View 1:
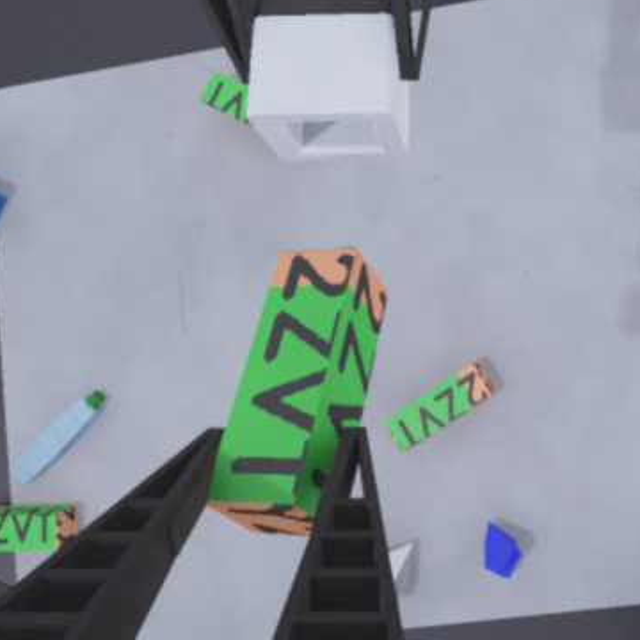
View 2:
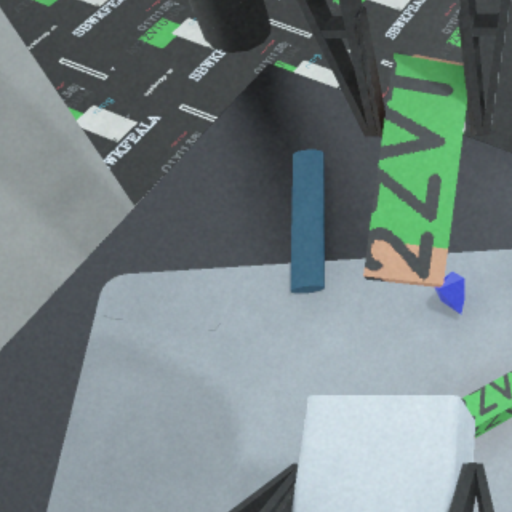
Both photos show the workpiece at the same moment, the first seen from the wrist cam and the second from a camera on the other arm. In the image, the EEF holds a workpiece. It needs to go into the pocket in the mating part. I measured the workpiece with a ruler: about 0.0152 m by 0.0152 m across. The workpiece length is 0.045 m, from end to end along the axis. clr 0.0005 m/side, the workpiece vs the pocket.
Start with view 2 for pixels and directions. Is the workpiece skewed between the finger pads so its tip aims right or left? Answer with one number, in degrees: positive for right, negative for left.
-7

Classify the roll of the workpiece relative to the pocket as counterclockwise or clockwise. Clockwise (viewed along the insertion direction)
counterclockwise

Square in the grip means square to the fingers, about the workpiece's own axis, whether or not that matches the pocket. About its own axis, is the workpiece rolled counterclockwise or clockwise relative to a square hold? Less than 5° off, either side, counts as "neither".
counterclockwise

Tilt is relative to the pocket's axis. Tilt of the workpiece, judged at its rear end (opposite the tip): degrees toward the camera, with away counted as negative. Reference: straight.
21°

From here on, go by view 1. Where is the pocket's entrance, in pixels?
(332, 138)

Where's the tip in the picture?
(336, 269)

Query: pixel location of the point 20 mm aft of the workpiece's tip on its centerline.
(310, 370)

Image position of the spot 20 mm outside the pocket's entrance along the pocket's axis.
(328, 239)

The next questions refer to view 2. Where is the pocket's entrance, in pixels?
(398, 410)

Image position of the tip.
(402, 282)

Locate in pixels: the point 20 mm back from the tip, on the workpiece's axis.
(415, 185)

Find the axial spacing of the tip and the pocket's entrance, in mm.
25.6

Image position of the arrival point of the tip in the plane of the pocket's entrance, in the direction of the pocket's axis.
(389, 410)

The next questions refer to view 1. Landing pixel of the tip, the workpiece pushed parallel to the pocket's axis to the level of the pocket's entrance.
(341, 138)

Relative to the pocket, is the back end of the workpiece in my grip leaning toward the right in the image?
No

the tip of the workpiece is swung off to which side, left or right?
right

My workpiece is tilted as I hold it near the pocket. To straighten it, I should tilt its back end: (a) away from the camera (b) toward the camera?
a

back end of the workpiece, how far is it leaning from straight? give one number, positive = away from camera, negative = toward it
-19°
